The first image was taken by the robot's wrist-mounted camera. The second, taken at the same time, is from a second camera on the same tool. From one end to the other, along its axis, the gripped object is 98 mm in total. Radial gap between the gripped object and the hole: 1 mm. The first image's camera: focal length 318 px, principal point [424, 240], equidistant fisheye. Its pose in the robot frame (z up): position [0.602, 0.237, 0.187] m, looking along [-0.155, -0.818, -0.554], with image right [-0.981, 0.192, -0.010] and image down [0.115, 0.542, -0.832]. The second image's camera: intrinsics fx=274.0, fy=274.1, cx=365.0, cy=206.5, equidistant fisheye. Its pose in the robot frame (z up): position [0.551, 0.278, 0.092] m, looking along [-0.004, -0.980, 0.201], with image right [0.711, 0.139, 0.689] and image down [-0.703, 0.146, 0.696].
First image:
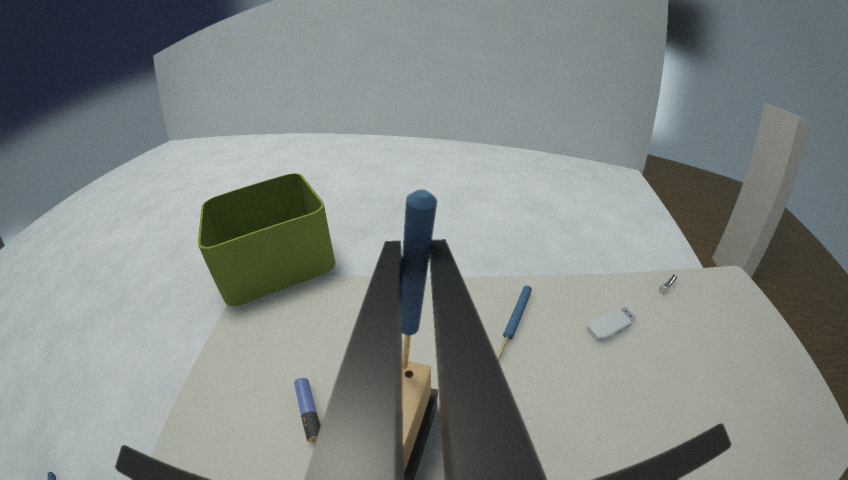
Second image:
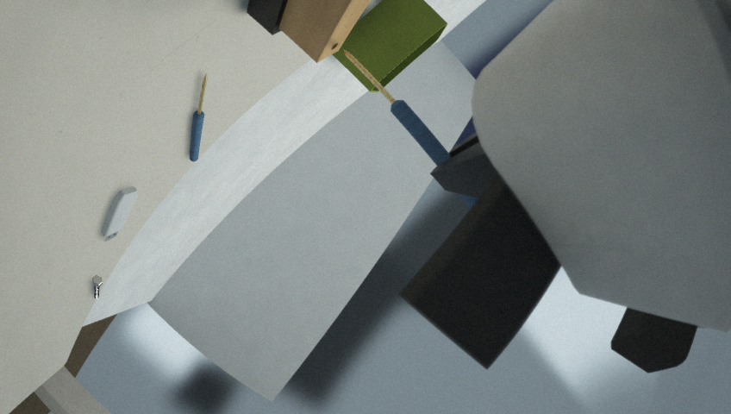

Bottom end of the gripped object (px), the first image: [404, 369]
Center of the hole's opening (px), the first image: [408, 374]
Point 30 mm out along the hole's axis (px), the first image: [405, 336]
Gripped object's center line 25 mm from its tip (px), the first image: [407, 344]
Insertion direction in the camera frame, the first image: [0.01, 0.83, 0.55]
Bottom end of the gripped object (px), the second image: [343, 49]
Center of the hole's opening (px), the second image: [334, 46]
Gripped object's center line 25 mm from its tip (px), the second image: [377, 84]
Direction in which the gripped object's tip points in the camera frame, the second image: [-0.65, -0.76, -0.05]
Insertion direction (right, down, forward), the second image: [-0.69, -0.70, -0.20]
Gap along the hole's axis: 4.0 mm
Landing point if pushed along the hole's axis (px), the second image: [337, 44]
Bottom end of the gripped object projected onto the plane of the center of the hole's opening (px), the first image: [405, 373]
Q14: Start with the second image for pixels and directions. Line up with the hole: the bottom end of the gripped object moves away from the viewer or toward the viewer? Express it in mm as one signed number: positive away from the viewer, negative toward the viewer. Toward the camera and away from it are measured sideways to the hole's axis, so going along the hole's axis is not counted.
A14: -1.1
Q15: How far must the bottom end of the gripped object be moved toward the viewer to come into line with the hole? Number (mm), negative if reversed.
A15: 1.1
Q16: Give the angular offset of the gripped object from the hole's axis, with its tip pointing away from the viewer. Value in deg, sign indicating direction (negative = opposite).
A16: 9
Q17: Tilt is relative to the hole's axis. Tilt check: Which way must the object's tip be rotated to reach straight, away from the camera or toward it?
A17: The tip must be rotated 9° toward the camera.
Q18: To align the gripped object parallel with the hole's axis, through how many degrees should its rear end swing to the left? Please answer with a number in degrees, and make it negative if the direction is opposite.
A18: -1
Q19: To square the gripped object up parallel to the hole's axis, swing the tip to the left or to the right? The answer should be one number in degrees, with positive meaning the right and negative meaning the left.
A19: -1
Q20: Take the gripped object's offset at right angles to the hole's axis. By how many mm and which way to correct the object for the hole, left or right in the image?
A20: 1.6 mm left
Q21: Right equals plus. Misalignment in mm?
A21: 1.6 mm
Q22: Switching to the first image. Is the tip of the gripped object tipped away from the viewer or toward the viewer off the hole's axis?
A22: Away
